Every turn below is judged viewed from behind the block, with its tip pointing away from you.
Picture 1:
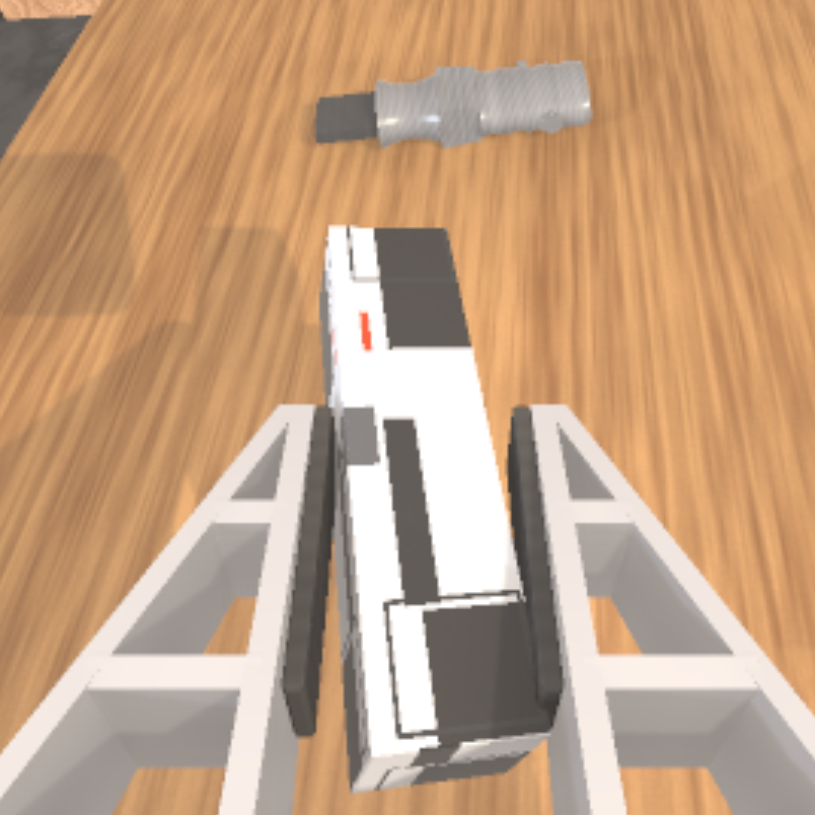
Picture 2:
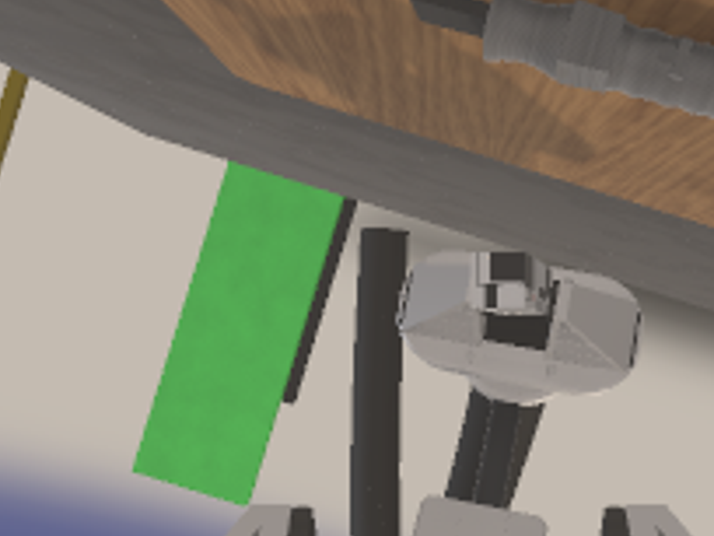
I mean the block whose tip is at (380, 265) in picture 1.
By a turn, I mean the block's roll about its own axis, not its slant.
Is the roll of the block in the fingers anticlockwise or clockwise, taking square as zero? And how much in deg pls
clockwise, 10.0 degrees
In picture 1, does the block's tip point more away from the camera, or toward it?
away
